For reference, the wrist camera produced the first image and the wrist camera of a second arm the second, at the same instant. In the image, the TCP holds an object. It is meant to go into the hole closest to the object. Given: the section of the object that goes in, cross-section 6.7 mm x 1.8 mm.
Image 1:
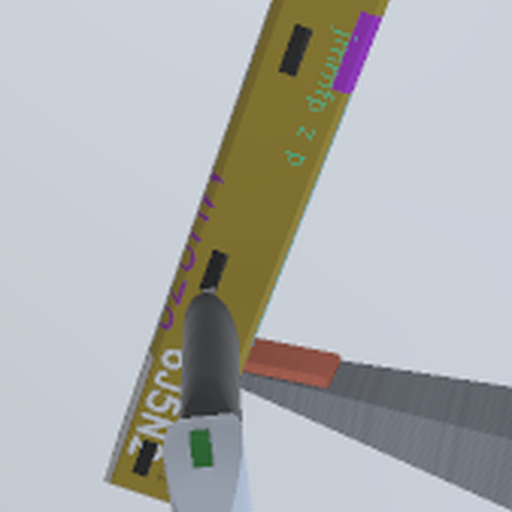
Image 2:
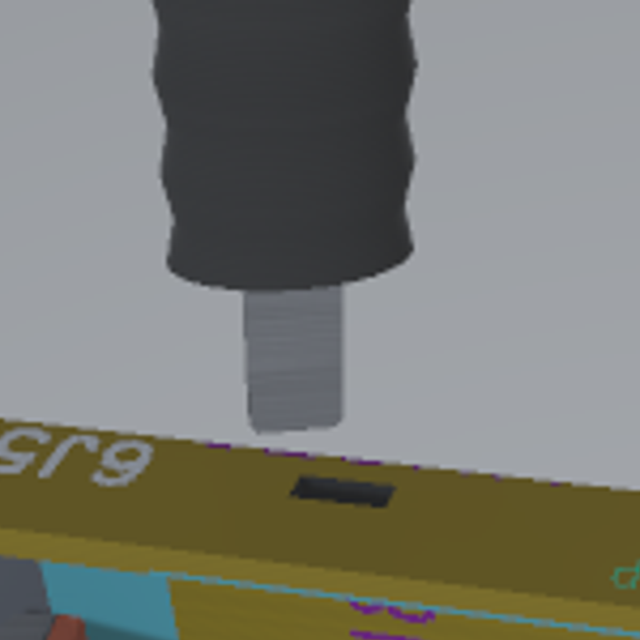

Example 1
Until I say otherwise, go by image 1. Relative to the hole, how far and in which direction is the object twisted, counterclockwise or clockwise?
It's twisted 26° counterclockwise.
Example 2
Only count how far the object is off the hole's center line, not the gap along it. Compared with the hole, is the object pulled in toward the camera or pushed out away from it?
Pushed out
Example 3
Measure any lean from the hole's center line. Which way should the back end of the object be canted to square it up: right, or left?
It should be canted left.
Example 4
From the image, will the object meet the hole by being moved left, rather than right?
Yes
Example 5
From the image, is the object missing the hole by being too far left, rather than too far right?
No
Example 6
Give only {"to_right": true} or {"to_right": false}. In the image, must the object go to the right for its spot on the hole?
{"to_right": false}
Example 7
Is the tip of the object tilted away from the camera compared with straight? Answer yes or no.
yes
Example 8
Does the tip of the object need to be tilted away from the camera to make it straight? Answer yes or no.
no
